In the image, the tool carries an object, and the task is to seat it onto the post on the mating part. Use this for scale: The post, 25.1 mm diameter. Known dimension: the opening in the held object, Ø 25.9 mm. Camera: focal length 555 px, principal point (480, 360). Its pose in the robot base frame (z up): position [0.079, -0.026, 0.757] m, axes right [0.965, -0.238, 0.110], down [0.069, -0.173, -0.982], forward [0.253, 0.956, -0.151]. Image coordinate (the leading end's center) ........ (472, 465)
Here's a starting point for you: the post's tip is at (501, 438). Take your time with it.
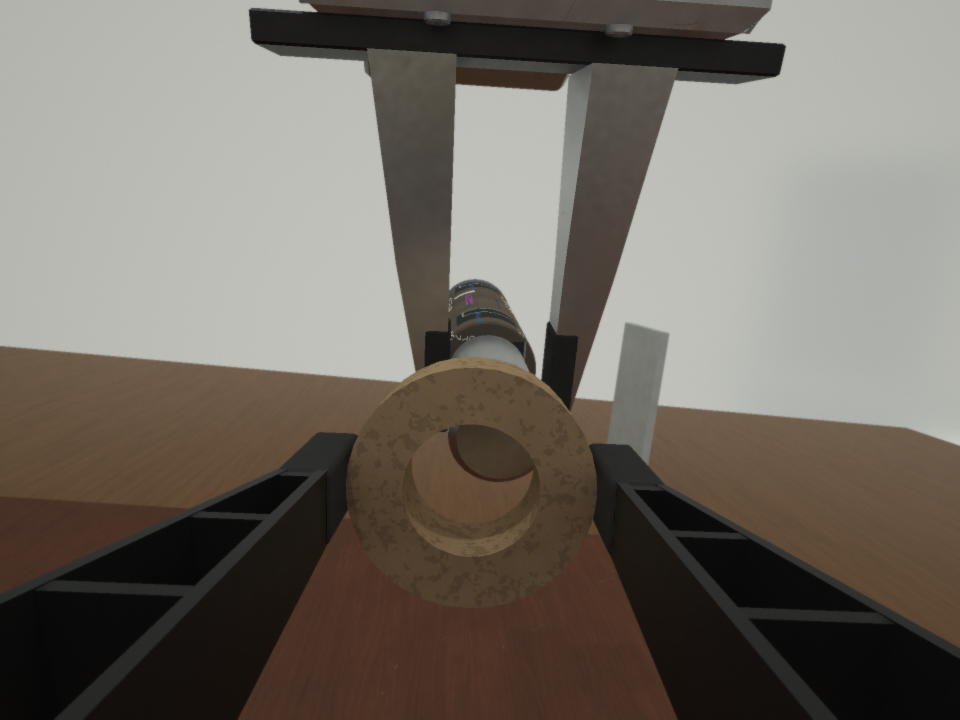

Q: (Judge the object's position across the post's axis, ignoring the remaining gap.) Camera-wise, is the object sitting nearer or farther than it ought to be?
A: nearer

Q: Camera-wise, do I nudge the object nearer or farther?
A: farther

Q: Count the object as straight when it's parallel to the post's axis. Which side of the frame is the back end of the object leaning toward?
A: Left

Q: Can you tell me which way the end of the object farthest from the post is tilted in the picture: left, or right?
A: Left

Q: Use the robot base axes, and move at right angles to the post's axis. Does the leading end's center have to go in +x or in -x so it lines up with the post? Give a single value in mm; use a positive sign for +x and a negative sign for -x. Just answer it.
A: 7

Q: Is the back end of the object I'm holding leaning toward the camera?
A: Yes.

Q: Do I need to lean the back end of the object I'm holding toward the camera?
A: No.

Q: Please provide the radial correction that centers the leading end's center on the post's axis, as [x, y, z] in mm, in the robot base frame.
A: [7.1, -1.4, 0.8]

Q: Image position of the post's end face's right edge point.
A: (545, 432)

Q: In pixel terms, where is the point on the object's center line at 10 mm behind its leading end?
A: (471, 482)

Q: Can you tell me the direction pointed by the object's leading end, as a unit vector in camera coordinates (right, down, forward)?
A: [0.00, -0.14, 0.99]

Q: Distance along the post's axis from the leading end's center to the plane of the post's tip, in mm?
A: 14 mm

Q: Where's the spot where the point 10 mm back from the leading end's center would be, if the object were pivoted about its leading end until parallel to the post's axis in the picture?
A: (474, 489)

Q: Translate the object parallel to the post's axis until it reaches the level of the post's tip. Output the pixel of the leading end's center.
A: (470, 439)

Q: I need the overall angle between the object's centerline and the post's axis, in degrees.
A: 9°
